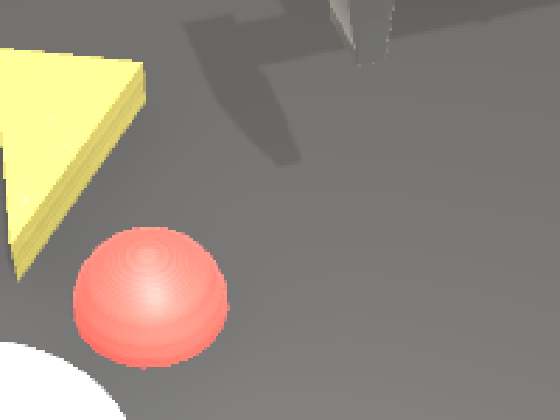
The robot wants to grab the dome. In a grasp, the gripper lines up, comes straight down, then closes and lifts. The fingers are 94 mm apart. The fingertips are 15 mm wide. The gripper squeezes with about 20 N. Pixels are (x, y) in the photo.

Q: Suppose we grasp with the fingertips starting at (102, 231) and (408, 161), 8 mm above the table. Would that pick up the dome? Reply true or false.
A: false
